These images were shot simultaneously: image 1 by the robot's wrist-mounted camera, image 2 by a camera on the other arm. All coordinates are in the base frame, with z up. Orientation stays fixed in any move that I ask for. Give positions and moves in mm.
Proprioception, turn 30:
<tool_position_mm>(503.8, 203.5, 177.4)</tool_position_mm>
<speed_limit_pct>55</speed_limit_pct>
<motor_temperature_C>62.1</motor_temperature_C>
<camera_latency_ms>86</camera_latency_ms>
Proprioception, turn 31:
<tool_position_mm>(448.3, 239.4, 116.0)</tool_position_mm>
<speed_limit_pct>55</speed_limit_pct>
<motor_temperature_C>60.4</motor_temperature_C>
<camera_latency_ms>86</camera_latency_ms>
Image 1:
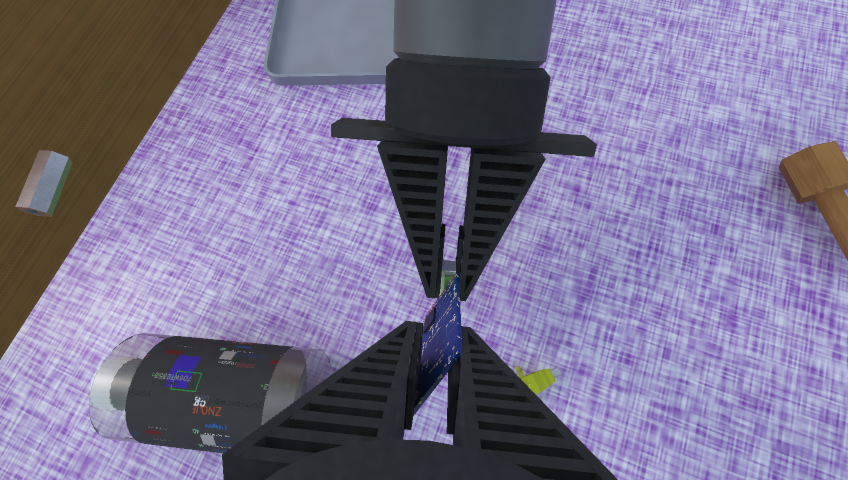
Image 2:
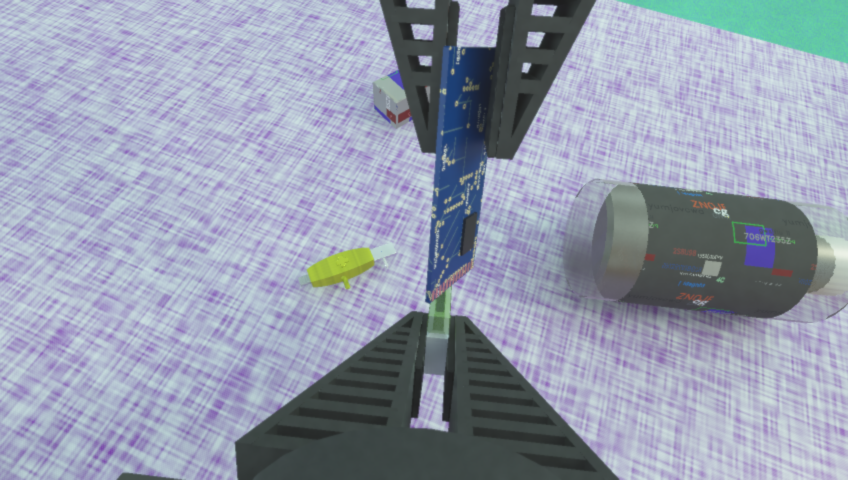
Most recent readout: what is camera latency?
86 ms

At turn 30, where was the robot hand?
(503.8, 203.5, 177.4)

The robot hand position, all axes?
(448.3, 239.4, 116.0)

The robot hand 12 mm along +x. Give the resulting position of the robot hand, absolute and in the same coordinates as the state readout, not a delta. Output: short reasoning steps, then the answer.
Now at (448.3, 239.4, 116.0)
Move by (12.0, 0.0, 0.0)
x: 448.3 + 12.0 = 460.3
y: 239.4 + 0.0 = 239.4
z: 116.0 + 0.0 = 116.0
So: (460.3, 239.4, 116.0)
